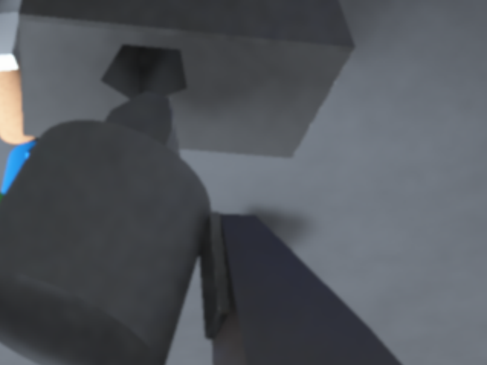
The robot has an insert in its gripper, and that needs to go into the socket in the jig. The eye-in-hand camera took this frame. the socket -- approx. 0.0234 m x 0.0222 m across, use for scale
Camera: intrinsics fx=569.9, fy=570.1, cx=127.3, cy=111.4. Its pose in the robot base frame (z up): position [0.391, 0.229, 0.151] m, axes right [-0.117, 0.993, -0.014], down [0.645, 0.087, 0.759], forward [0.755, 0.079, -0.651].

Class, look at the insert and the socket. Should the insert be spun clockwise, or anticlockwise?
clockwise
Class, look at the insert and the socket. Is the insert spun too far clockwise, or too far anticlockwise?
anticlockwise
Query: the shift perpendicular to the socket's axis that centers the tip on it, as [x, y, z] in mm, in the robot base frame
[2.7, -2.0, 0.0]
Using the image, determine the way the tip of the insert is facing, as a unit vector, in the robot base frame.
[0.00, 0.33, -0.95]
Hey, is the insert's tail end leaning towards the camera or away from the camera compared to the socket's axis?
towards
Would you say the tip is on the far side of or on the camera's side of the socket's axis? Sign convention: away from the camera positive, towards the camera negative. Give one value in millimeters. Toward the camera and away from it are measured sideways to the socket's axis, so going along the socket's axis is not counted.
-2.4
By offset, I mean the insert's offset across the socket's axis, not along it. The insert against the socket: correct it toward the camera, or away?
away
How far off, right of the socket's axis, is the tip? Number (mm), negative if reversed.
+2.4
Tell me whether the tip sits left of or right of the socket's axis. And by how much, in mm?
right, 2.4 mm
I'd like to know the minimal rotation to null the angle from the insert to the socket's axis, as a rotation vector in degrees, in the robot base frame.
[-19, 0, 0]
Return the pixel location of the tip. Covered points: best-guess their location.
(156, 105)
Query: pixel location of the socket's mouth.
(146, 74)
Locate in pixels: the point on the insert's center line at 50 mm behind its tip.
(73, 289)
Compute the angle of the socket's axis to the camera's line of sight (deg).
46°
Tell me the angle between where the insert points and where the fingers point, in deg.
19°
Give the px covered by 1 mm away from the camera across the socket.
2.7
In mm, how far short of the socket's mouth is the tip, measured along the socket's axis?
13.0 mm
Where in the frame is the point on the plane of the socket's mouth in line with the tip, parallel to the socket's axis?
(155, 67)
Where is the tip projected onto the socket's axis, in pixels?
(146, 112)
